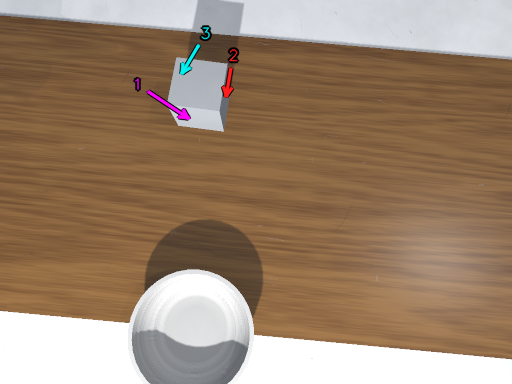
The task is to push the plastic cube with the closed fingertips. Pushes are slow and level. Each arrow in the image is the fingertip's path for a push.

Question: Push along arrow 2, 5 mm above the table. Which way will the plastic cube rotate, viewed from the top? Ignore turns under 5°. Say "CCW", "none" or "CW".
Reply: CW
